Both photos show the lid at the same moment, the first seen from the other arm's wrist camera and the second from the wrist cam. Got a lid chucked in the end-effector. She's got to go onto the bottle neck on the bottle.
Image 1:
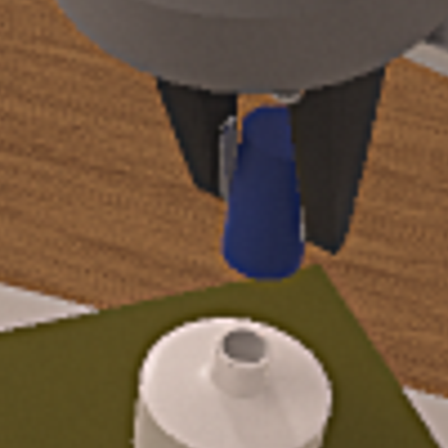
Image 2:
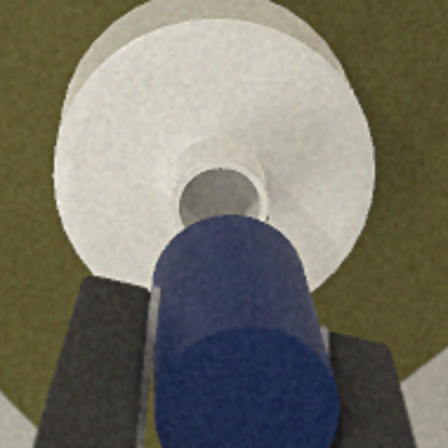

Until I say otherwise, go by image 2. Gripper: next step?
It's lined up and straight, so slide it straight on.
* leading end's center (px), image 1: [261, 253]
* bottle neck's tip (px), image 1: [244, 346]
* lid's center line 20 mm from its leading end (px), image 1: [277, 174]
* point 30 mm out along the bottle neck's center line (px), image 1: [265, 239]
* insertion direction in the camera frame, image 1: [-0.05, 0.71, 0.70]
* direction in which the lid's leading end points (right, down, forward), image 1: [-0.06, 0.71, 0.70]
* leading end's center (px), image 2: [228, 286]
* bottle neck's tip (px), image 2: [220, 207]
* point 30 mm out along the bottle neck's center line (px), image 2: [232, 300]
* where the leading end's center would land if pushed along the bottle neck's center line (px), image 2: [218, 206]
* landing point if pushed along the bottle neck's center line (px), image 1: [243, 346]

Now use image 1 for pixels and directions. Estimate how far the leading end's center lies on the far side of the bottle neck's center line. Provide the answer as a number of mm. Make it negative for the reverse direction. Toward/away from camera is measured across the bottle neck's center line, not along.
0
